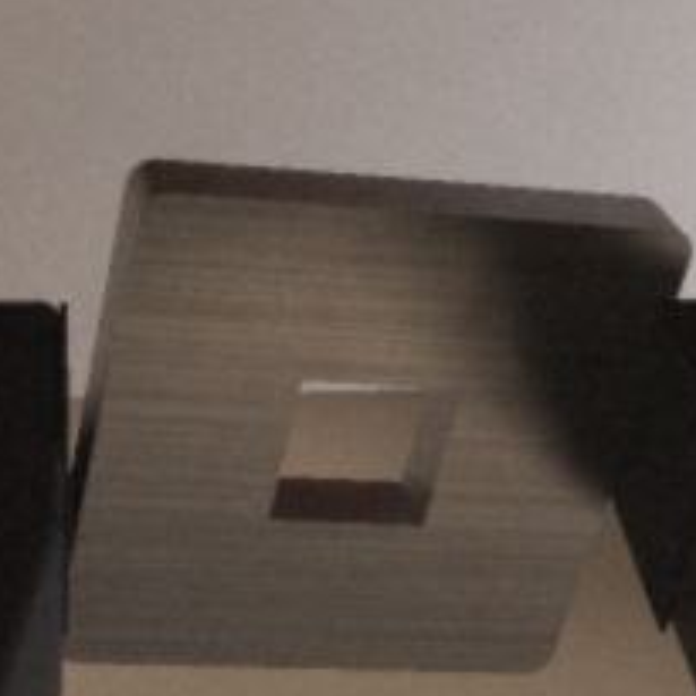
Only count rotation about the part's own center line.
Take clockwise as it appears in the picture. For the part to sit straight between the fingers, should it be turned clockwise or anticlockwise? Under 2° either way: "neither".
anticlockwise
